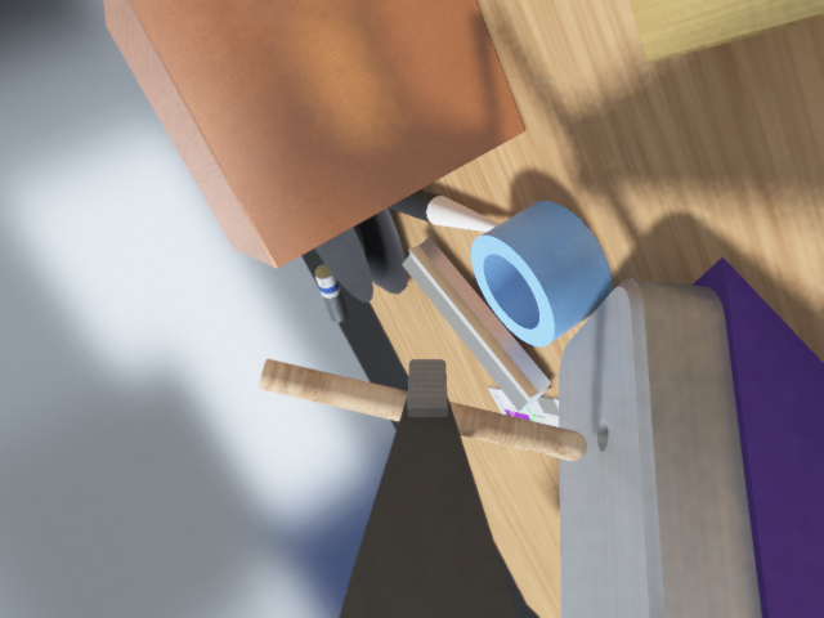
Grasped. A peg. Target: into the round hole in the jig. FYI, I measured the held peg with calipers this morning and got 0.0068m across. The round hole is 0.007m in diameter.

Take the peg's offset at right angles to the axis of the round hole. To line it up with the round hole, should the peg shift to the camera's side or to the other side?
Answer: the camera's side

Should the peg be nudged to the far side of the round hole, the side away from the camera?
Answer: No

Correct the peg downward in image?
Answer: No

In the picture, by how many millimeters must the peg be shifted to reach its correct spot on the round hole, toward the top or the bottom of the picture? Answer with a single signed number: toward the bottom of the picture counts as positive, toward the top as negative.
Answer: -3 mm

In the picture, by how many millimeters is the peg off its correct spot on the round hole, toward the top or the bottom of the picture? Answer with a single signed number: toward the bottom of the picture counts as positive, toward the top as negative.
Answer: +3 mm

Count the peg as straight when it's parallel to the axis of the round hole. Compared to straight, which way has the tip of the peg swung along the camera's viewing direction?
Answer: Away from the camera

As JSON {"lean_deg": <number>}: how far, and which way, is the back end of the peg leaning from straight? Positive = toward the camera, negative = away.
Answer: {"lean_deg": 6}

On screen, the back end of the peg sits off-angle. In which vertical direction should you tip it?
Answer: Down

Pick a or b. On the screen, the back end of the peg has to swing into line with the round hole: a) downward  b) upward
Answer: a

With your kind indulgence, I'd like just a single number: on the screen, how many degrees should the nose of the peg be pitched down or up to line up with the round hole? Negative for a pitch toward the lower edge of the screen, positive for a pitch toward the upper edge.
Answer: +7°
